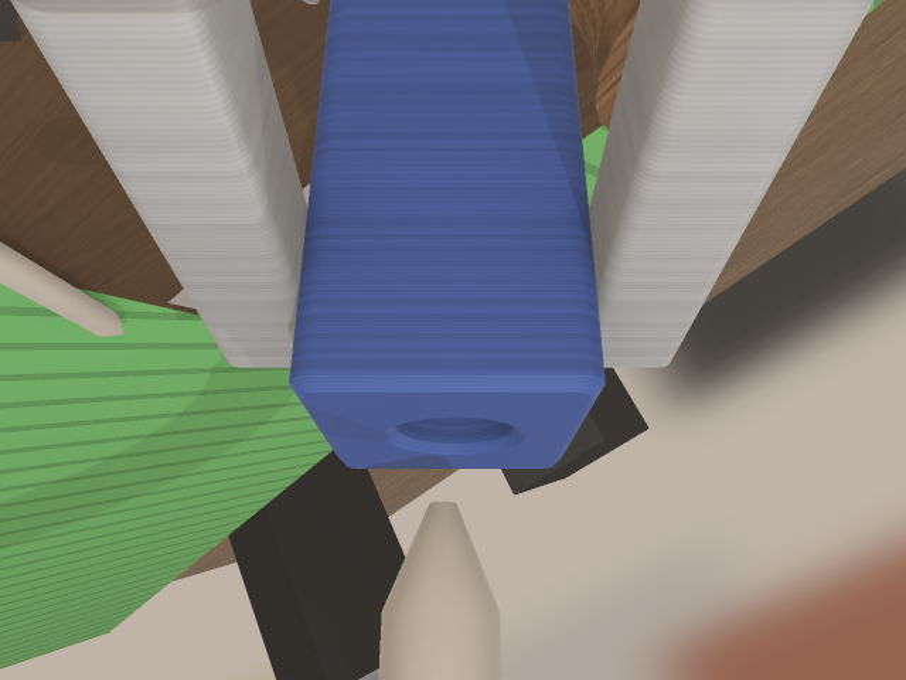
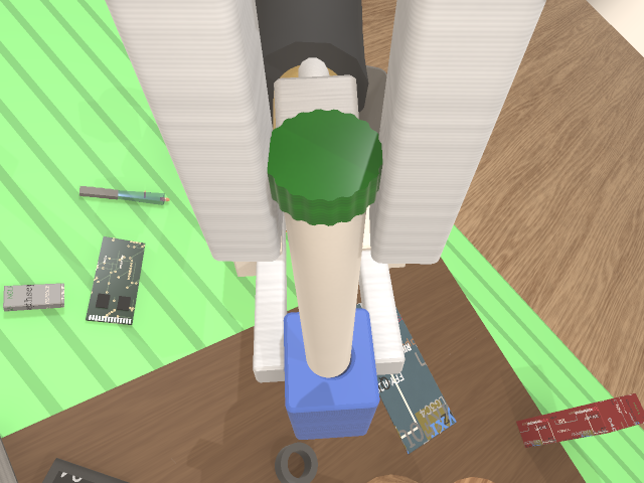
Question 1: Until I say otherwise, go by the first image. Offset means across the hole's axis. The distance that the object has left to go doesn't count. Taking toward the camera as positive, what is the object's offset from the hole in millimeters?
-6.0 mm
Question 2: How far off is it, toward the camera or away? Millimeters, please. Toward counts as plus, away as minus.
-6.0 mm
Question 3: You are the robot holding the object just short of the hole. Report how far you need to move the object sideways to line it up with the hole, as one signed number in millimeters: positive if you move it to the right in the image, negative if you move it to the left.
+1.5 mm
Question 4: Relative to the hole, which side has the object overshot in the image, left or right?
Left
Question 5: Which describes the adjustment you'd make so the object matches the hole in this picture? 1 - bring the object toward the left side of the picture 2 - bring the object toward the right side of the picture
2
